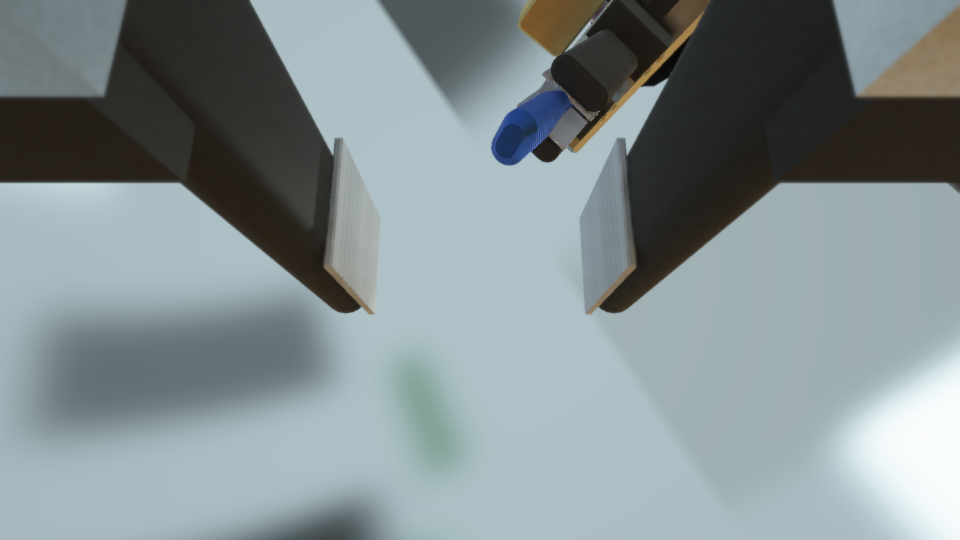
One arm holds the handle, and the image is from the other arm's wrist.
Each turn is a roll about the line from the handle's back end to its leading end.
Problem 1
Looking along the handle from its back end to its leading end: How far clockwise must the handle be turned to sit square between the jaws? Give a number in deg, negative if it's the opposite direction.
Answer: -10
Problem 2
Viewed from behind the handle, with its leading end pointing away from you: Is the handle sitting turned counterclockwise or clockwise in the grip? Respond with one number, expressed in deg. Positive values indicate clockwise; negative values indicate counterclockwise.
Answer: 10
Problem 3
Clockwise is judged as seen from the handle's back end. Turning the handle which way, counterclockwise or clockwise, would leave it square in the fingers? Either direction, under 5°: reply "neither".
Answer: counterclockwise
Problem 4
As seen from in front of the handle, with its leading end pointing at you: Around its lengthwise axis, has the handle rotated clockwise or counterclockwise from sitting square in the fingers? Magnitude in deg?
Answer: counterclockwise, 10°
